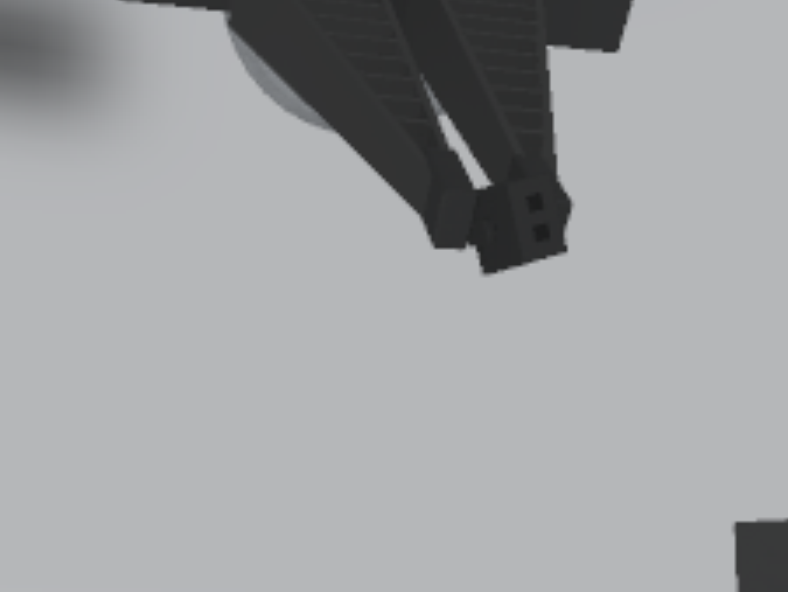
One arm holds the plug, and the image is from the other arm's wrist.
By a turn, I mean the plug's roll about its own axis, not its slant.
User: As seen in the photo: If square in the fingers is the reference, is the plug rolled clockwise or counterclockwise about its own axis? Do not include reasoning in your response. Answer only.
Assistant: Counterclockwise
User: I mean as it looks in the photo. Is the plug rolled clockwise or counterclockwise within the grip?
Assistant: Counterclockwise
